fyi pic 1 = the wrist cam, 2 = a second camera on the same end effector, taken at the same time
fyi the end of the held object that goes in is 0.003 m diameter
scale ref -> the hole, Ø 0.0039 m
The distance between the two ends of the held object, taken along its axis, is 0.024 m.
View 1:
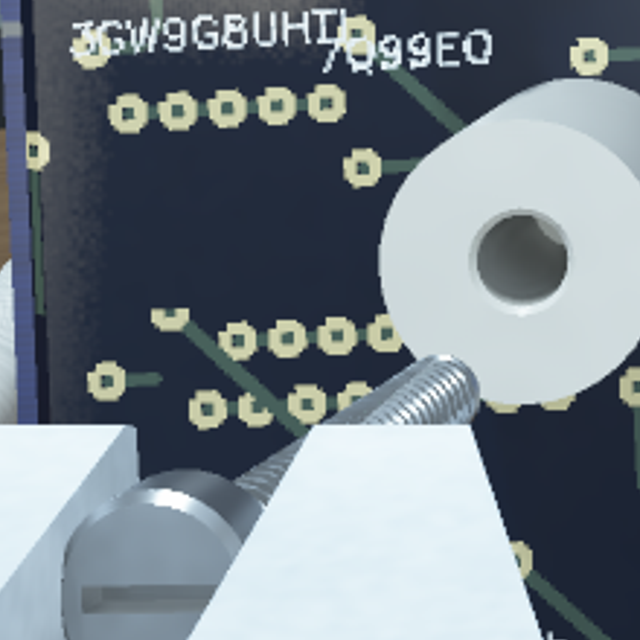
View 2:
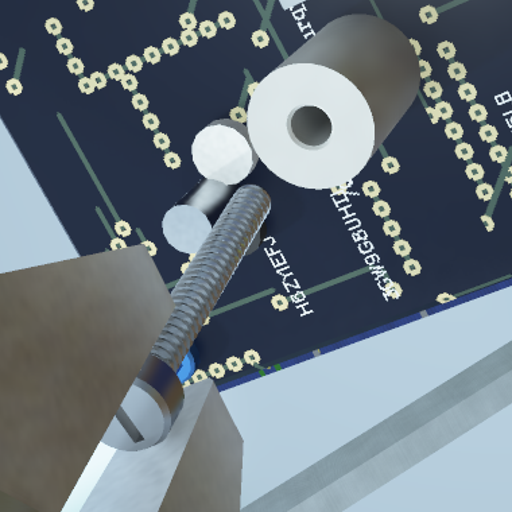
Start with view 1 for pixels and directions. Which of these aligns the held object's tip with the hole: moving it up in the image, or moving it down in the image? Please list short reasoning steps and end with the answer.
Tip at (442, 394), hole at (521, 261)
Gap along the axis ≈ 17.2 mm
Pushed straight in, it lands at (522, 302)
Its miss has a component of 40.7 px down in the image
Scale that way ≈ 23.85 px/mm
Offset = 40.7 / 23.85 = 1.7 mm
Final answer: Up
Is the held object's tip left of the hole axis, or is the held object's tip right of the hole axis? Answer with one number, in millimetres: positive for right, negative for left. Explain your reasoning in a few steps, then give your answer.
Tip at (442, 394), hole at (521, 261)
Gap along the axis ≈ 17.2 mm
Pushed straight in, it lands at (522, 302)
Its miss has a component of 1.3 px right
Scale that way ≈ 23.73 px/mm
Offset = 1.3 / 23.73 = 0.1 mm
Final answer: 0.1
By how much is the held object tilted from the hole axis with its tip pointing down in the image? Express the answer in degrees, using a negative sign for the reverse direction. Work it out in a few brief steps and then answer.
Tip at (442, 394)
20 mm back along its center line: (214, 554)
If it were straight, that would be at (304, 553)
The difference has a component of 2.4 px down in the image
At about 35.63 px/mm, that's 2.4 / 35.63 = 0.1 mm
Its rear end leans asin(0.1 / 20) = 0° that way
Final answer: 0
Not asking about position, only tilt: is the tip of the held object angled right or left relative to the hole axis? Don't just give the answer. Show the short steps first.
Tip at (442, 394)
20 mm back along its center line: (214, 554)
If it were straight, that would be at (304, 553)
The difference has a component of 91.7 px left
At about 35.35 px/mm, that's 91.7 / 35.35 = 2.6 mm
Its rear end leans asin(2.6 / 20) = 7° that way, so its tip points right
Final answer: Right
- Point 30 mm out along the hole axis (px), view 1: (360, 432)
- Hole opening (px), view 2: (310, 127)
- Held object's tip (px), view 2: (253, 199)
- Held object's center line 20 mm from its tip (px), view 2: (150, 369)
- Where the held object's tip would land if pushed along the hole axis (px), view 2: (326, 120)
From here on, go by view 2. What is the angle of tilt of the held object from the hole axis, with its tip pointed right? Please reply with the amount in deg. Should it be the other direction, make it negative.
-3
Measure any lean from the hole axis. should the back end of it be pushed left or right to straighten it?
left
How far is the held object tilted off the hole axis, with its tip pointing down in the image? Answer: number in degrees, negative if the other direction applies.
-7
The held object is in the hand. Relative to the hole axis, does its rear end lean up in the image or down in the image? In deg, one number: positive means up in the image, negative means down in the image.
-7
